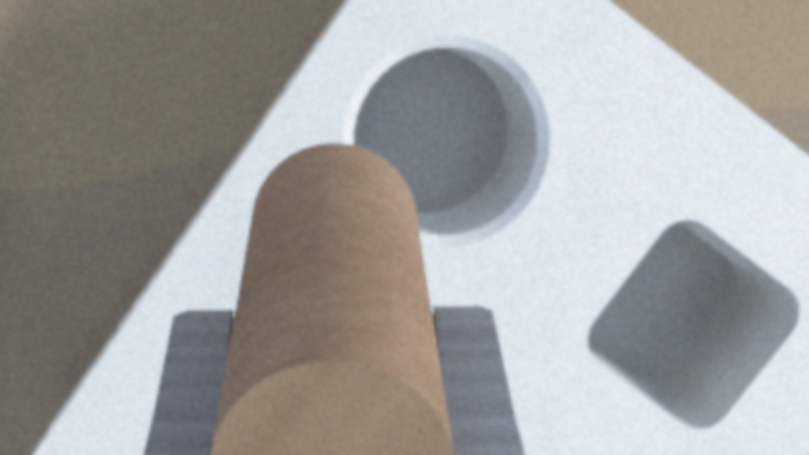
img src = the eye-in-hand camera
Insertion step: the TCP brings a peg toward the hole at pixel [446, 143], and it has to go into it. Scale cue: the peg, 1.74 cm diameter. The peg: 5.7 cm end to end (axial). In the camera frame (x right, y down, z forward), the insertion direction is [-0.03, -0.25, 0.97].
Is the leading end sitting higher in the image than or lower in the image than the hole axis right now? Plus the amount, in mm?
6.8 mm lower

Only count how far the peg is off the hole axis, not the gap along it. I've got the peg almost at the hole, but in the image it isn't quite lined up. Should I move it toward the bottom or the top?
top

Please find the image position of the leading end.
[334, 224]

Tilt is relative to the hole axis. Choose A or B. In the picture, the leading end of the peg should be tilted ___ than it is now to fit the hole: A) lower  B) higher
A

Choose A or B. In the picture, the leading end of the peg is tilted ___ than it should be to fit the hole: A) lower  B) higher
B

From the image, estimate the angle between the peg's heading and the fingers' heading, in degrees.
19

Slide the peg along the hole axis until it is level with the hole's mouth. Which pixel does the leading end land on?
[328, 201]

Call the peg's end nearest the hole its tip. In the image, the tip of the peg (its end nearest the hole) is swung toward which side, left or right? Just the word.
right

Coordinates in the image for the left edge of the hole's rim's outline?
[353, 143]

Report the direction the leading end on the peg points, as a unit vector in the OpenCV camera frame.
[0.00, -0.43, 0.90]

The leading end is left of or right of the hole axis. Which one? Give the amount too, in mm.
14.1 mm left

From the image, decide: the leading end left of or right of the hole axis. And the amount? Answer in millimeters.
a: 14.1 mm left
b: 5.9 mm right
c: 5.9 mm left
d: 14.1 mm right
a

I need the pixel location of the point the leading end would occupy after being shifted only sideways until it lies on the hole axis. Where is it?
[469, 157]
